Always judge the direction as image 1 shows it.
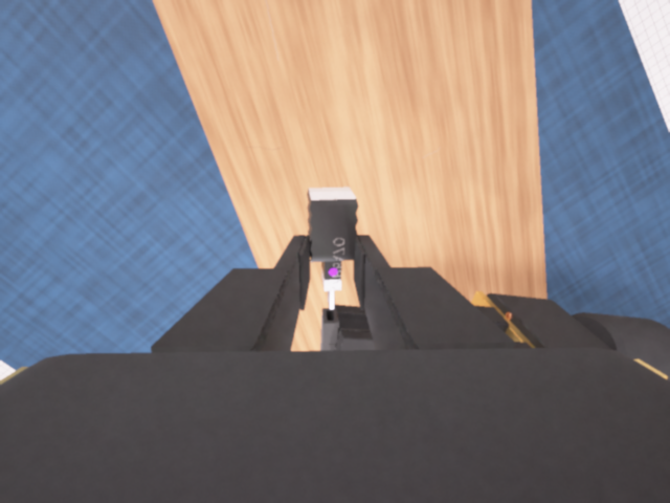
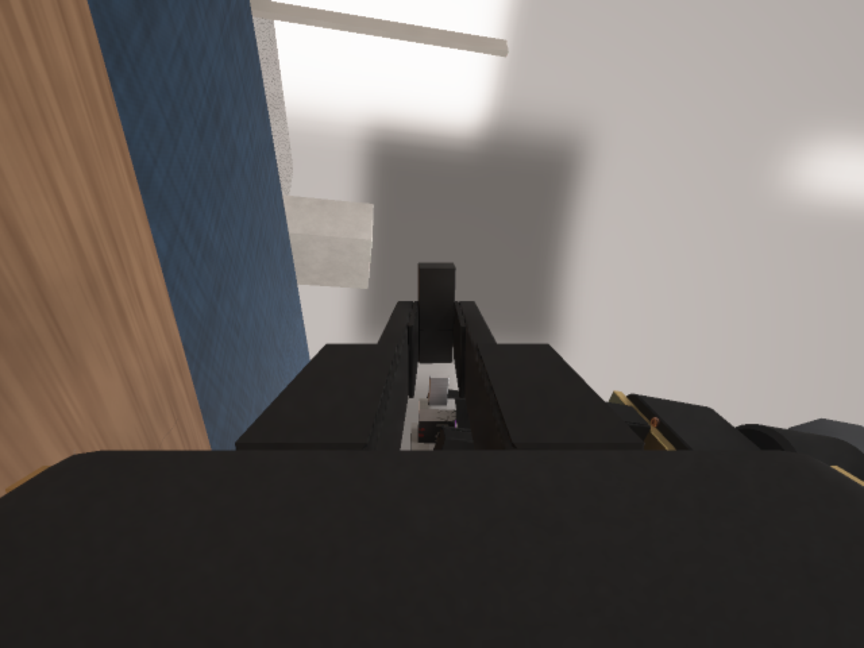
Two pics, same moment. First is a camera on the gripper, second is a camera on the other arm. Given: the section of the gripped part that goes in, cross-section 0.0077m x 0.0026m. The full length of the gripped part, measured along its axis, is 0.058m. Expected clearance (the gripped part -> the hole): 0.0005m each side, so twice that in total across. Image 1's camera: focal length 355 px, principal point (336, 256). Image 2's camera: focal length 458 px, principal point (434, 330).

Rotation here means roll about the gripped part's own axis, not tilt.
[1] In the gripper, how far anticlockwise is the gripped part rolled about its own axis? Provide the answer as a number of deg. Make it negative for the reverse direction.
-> 7
